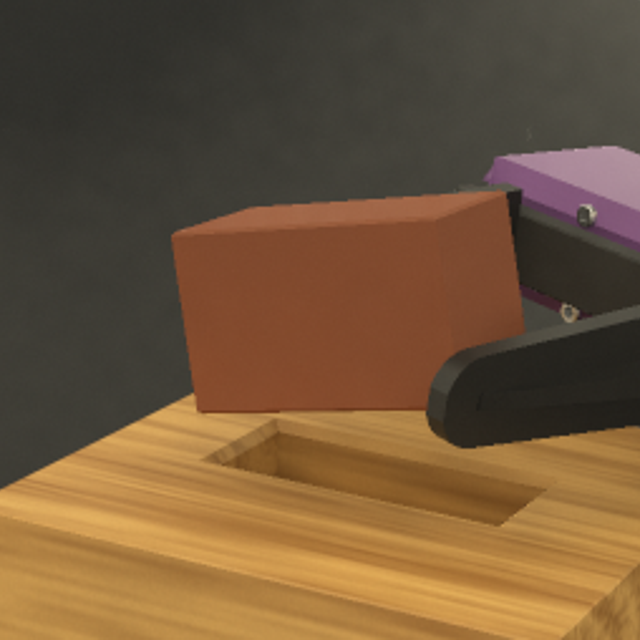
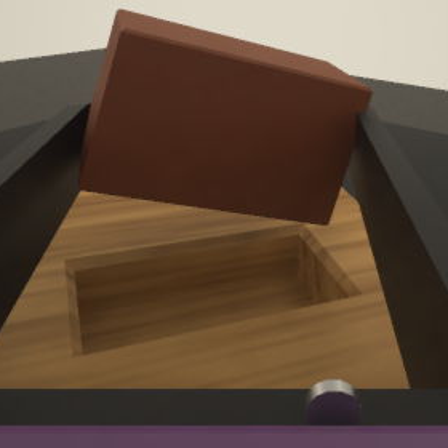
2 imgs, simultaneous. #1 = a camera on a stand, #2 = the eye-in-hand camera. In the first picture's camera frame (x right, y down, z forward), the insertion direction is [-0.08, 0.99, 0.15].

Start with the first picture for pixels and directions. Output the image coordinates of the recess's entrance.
(381, 469)

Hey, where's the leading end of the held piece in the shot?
(363, 394)

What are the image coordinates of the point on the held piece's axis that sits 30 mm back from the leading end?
(340, 235)

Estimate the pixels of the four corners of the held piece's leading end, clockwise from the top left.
(202, 413), (276, 381), (526, 374), (460, 409)

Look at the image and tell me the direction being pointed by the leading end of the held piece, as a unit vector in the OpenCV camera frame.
[0.14, 0.99, 0.06]

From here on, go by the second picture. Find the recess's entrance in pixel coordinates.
(211, 276)

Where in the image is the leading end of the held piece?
(201, 184)

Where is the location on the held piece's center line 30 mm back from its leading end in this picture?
(237, 65)

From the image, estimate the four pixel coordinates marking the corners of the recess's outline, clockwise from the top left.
(74, 263), (299, 227), (350, 290), (83, 347)

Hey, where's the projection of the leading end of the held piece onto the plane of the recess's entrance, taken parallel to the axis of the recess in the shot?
(198, 250)

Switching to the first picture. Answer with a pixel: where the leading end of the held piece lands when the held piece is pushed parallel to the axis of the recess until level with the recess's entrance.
(357, 485)

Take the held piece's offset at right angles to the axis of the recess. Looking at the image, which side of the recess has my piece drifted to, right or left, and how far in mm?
Left, 4.3 mm

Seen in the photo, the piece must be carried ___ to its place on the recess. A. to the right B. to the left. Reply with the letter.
A

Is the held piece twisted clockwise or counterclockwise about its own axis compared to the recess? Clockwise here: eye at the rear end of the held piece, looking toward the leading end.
clockwise

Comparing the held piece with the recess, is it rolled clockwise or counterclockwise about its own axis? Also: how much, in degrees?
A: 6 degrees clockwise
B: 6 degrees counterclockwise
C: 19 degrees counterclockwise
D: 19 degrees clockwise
A

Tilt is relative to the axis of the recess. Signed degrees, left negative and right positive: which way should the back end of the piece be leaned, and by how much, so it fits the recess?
+12°

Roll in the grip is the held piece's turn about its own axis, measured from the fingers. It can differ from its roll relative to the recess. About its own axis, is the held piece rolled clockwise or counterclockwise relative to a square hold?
counterclockwise

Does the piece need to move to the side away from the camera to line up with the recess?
Yes

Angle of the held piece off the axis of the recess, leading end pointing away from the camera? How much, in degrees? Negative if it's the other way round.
-6

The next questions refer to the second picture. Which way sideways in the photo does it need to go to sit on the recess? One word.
right

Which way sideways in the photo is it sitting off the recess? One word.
left
